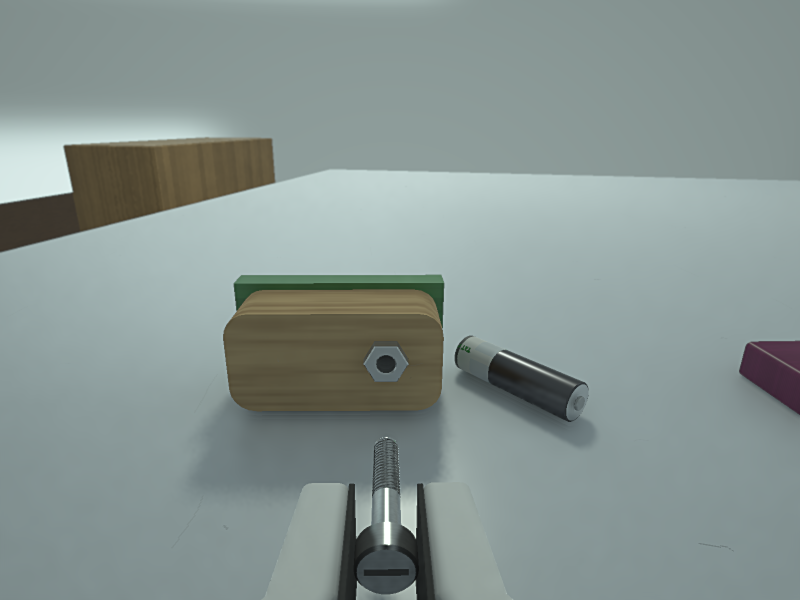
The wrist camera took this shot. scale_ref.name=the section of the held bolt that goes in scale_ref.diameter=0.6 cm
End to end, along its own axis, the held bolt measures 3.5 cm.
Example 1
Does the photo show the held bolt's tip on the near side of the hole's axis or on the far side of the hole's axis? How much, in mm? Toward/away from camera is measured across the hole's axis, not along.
0.0 mm
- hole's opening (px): (385, 364)
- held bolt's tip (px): (386, 446)
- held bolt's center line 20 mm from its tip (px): (386, 507)
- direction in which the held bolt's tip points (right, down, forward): [-0.01, -0.34, 0.94]
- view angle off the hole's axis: 27°
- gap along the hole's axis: 42.8 mm
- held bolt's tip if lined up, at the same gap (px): (386, 446)
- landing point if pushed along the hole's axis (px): (385, 365)
